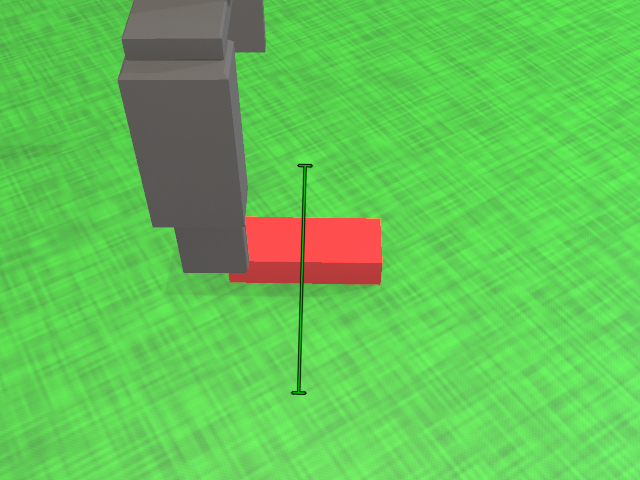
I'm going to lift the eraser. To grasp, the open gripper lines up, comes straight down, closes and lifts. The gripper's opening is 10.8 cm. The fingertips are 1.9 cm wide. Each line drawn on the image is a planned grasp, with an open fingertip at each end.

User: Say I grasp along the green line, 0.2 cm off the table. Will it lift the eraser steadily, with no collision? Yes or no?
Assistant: Yes
